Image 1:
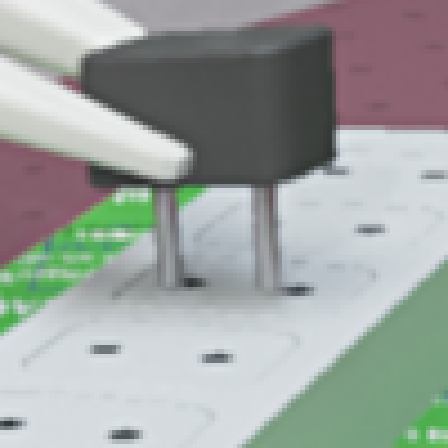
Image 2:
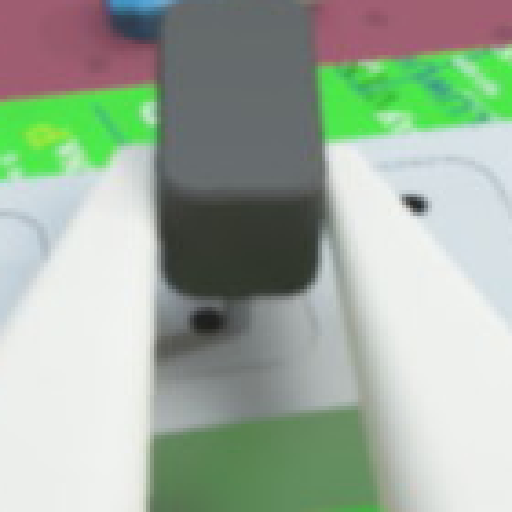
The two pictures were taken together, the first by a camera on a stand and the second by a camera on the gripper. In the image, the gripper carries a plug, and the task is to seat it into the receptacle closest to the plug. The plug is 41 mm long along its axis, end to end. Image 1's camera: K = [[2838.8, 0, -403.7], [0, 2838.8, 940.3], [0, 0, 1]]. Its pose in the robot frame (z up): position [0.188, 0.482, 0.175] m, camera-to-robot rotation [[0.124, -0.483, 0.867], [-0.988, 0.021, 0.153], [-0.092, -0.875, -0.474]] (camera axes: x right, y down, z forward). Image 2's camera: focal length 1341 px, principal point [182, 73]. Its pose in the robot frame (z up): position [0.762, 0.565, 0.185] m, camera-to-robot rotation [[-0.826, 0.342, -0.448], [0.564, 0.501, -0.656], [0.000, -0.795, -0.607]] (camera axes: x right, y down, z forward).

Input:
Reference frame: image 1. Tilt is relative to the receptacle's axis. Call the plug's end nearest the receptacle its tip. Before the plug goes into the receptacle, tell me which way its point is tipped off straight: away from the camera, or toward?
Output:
Toward
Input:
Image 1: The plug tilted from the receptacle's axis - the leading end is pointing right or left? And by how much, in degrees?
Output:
5° right
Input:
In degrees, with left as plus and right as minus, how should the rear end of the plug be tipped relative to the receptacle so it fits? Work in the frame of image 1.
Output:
-5°
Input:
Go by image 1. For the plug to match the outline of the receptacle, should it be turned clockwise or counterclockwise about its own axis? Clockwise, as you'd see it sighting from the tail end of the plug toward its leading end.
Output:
counterclockwise
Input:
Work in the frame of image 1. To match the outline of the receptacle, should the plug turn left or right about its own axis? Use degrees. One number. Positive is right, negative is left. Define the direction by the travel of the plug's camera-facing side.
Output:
10
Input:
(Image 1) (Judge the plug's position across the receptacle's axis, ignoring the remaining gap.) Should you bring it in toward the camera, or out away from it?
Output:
Out away from it
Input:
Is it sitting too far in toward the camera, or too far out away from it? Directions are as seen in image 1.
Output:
Too far in toward the camera
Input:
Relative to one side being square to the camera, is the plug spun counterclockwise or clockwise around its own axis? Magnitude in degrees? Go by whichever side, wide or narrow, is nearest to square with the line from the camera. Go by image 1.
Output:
32° clockwise
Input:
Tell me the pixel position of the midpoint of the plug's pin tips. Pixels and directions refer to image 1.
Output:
[220, 288]
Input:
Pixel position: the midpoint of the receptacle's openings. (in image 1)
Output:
[244, 286]
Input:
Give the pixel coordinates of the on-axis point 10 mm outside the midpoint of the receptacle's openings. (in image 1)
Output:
[245, 228]
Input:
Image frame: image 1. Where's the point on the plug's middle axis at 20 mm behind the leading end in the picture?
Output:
[212, 168]
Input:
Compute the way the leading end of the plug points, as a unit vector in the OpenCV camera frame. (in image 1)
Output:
[0.16, 0.91, 0.39]
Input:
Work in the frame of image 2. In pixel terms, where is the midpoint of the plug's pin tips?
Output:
[236, 273]
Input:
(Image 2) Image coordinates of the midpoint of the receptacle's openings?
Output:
[195, 275]
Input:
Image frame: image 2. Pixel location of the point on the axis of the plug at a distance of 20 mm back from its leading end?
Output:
[237, 187]
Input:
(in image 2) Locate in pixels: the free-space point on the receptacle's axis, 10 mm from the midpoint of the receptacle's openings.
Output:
[195, 229]
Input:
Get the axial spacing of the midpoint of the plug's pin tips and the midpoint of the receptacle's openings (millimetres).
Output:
1.3
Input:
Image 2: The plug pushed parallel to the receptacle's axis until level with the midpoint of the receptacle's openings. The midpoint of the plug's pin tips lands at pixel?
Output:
[235, 279]
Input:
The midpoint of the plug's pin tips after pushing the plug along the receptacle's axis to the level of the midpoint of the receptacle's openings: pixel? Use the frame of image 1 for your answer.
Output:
[220, 295]
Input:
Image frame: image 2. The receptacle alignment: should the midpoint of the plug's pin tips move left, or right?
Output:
left
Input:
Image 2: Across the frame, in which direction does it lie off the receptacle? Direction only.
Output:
right
